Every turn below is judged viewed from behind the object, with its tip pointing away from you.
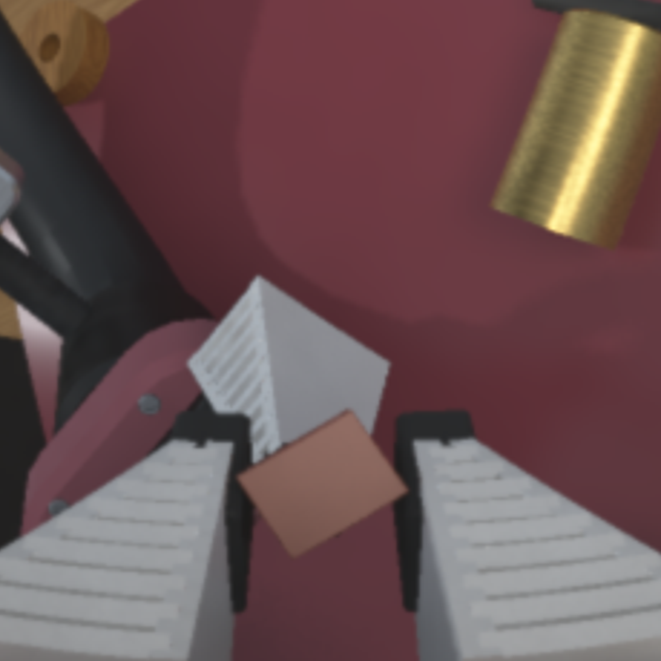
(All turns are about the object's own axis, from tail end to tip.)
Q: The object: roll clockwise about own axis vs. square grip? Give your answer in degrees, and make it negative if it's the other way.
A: -32.0
